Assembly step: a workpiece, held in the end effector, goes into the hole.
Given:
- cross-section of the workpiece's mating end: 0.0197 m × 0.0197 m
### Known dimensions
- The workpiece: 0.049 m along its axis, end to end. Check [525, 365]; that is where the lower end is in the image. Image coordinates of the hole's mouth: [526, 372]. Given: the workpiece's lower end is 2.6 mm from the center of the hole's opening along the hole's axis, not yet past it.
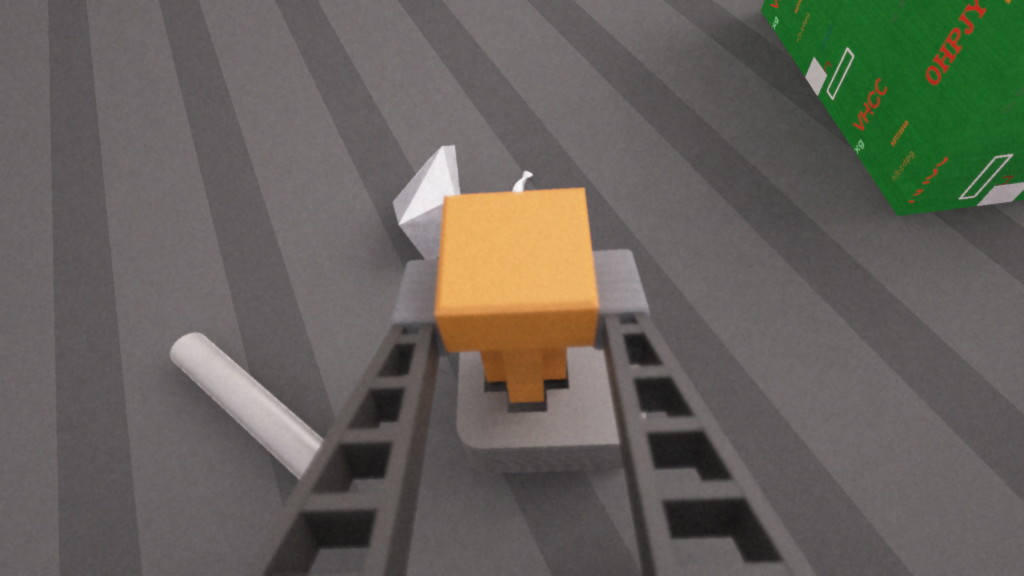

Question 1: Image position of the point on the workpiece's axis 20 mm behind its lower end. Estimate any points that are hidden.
[522, 325]

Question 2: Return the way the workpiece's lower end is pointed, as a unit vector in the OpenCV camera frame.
[0.06, 0.56, 0.83]

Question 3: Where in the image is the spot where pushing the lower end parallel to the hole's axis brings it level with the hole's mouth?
[526, 369]

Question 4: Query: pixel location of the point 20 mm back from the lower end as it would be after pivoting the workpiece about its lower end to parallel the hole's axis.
[522, 325]

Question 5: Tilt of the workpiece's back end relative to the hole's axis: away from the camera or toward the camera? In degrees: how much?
0°

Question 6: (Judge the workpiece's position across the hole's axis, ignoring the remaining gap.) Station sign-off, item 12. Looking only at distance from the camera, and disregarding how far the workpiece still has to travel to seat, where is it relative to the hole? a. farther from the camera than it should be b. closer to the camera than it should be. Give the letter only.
a
